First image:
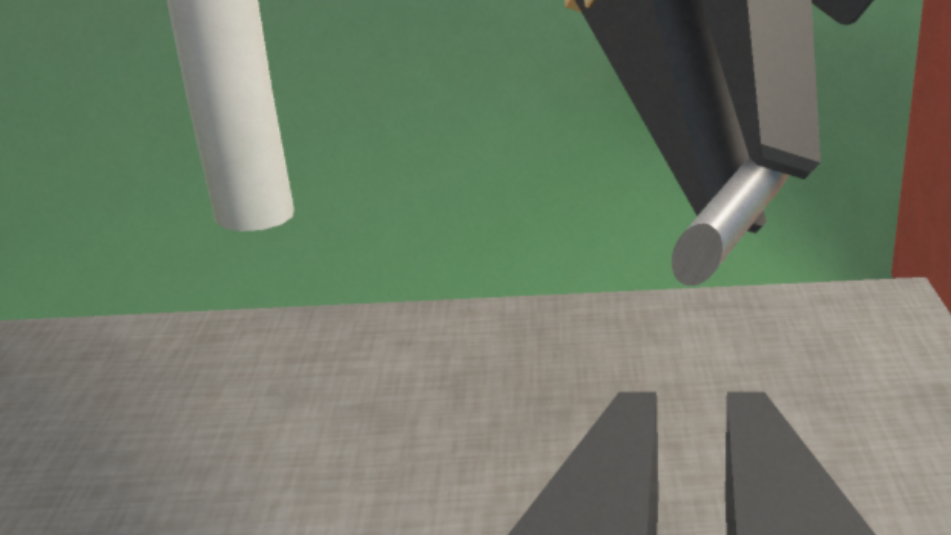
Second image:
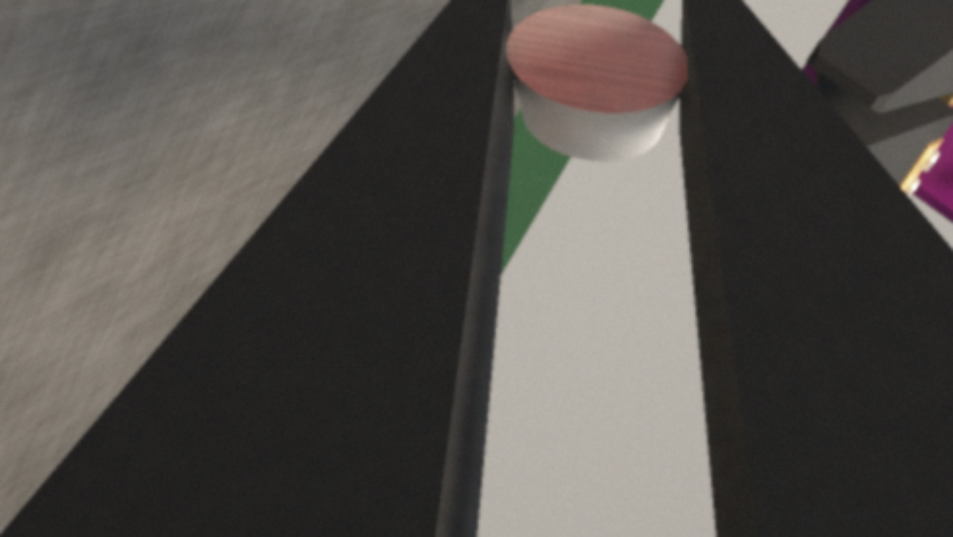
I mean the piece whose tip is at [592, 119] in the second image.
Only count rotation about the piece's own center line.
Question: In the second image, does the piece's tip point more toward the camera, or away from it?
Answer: Away

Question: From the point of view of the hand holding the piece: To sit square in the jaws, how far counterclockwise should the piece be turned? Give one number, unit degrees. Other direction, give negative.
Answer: 9.2

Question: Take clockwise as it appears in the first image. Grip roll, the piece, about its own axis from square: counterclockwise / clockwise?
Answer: Counterclockwise

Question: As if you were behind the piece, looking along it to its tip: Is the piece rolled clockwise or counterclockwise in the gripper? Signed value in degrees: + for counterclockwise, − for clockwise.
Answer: -9.2

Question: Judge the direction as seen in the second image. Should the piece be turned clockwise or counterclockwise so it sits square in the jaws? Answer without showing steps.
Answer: Counterclockwise
